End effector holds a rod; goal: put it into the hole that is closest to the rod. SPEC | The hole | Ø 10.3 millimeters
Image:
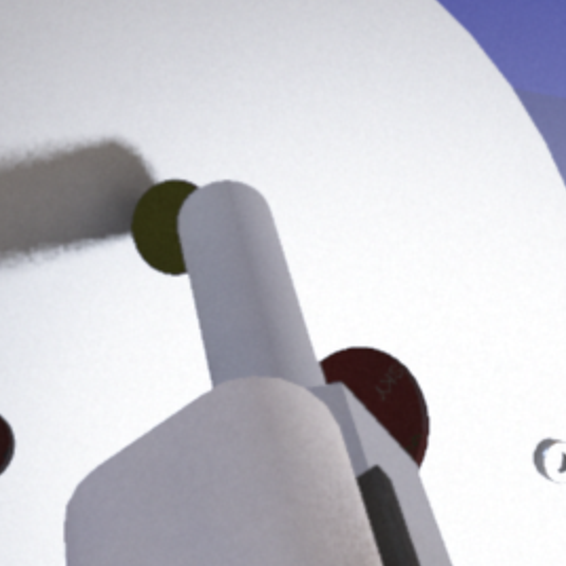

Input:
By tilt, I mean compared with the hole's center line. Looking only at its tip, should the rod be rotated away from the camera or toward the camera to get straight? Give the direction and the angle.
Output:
Toward the camera, 13°
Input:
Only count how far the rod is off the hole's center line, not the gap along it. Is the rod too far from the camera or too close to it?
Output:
Too far from the camera, by 0.9 mm.
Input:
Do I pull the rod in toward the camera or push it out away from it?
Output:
Pull it in toward the camera, 0.9 mm.
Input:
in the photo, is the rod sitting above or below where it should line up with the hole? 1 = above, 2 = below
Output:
1
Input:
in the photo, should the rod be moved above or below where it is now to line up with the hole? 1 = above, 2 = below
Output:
2
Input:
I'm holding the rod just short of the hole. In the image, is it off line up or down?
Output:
up
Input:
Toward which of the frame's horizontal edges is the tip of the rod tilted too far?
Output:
Toward the top edge
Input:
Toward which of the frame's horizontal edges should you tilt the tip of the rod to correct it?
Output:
Toward the bottom edge
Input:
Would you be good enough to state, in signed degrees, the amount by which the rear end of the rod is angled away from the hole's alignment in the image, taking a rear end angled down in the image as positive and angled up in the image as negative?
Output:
+28°
